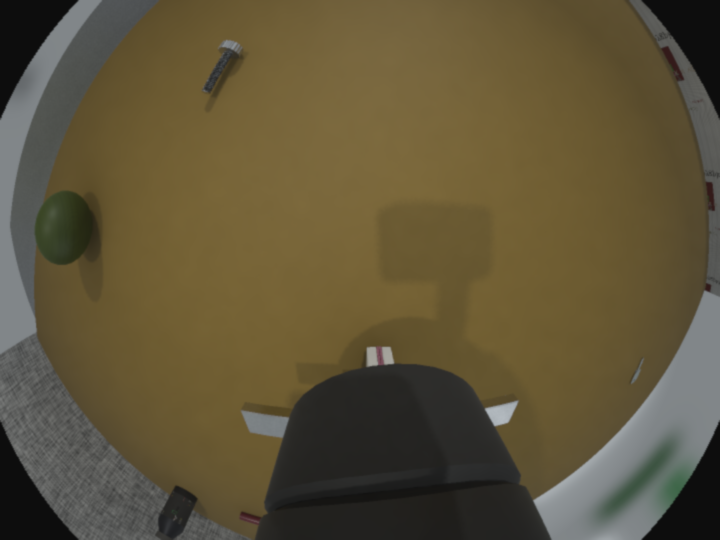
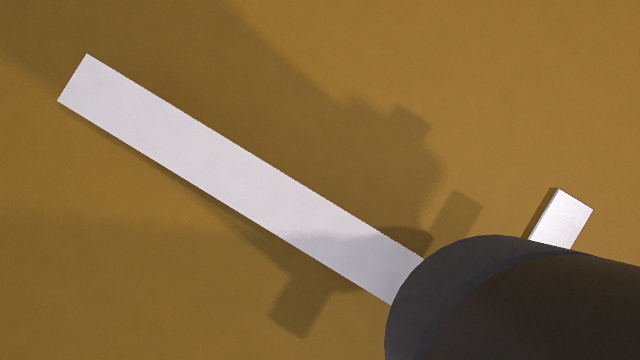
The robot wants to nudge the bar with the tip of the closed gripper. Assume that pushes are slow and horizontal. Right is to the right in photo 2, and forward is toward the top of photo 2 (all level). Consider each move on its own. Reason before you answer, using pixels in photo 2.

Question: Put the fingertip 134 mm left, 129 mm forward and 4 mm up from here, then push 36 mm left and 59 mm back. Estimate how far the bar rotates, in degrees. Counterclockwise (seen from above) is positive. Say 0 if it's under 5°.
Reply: Center of mass: (247, 181)
Path: (150, 16) to (68, 147)
Looking along the push, its line passes 77 mm right of the center of mass.
Pushing on the right turns it counterclockwise.
Answer: 25

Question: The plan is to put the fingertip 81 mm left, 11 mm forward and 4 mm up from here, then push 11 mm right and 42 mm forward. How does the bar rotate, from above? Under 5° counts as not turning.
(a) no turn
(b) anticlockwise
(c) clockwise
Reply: Center of mass: (247, 181)
Path: (265, 279) to (290, 185)
Looking along the push, its line passes 19 mm right of the center of mass.
Pushing on the right turns it counterclockwise.
Answer: b
